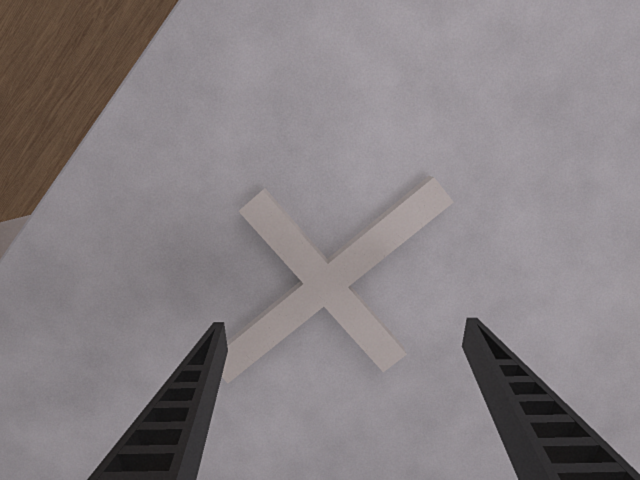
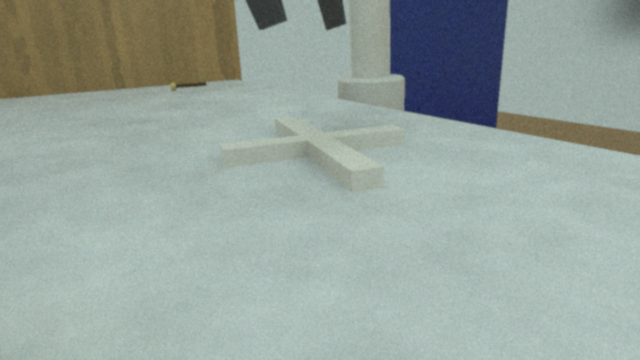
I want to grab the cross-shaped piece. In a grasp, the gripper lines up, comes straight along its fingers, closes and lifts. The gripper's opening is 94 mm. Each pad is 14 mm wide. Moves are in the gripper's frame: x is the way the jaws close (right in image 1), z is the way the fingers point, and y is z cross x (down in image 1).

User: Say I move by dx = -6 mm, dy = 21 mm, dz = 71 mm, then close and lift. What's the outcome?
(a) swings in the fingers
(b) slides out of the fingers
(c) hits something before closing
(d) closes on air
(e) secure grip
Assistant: e

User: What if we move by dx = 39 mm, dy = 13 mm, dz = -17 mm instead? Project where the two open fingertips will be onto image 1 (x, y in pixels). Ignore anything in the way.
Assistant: (325, 392) and (575, 387)

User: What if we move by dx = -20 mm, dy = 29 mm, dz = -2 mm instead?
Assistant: (186, 394) and (408, 390)
